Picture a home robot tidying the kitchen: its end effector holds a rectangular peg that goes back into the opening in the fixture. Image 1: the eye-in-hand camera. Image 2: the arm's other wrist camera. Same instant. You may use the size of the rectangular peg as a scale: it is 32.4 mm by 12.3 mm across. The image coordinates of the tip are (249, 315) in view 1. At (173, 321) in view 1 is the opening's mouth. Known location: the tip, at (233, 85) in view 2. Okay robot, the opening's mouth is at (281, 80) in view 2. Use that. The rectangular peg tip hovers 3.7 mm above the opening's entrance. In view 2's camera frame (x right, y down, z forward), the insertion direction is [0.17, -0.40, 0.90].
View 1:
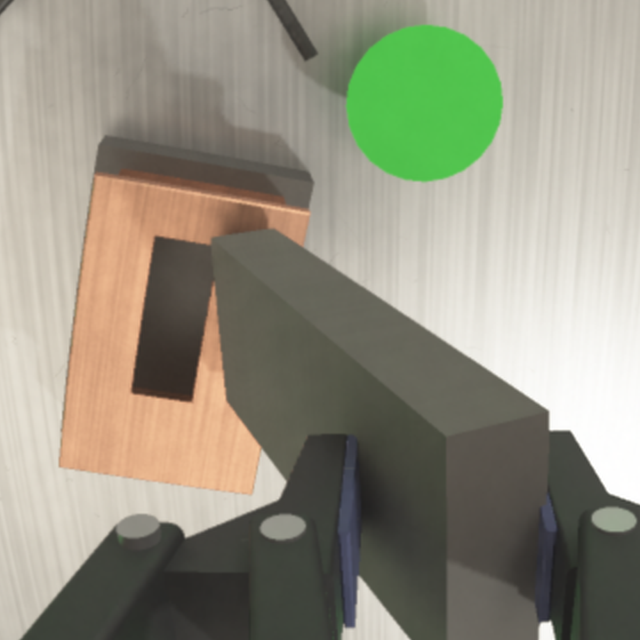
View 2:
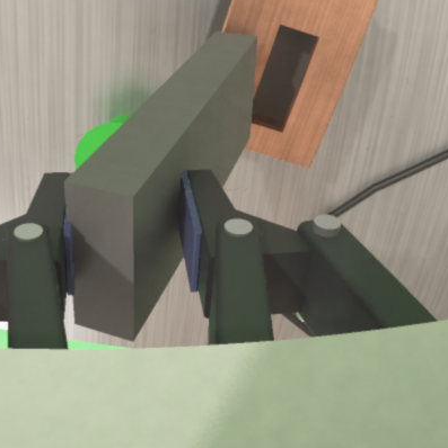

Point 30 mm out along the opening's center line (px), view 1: (166, 384)
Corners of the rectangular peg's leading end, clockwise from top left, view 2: (216, 31), (257, 36), (249, 137), (211, 131)
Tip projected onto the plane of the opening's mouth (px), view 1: (248, 309)
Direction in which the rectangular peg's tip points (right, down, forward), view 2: [0.42, -0.39, 0.82]
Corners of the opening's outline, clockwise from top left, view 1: (154, 235), (220, 246), (192, 403), (130, 393)
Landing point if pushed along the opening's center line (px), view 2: (233, 81)
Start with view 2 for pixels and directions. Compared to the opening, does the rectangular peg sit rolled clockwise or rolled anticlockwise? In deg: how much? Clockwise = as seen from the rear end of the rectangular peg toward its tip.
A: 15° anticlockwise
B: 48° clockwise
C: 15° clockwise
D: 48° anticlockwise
A
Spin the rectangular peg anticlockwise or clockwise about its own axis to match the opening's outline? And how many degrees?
15° clockwise
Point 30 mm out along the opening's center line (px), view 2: (292, 120)
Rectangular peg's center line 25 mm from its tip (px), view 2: (210, 118)
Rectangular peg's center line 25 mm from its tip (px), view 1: (292, 359)
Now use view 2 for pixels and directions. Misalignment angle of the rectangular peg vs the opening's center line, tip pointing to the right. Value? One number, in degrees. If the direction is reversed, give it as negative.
15
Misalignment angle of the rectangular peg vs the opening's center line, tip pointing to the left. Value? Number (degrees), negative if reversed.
-15
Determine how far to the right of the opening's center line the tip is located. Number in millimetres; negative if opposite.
-15
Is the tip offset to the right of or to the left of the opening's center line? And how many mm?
15 mm left
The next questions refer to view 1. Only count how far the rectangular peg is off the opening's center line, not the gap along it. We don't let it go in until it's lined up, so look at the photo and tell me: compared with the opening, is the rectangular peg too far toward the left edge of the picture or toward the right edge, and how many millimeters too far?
Toward the right edge, 14 mm
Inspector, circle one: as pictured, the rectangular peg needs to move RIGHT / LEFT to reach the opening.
Left
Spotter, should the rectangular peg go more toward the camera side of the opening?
No
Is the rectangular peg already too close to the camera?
Yes
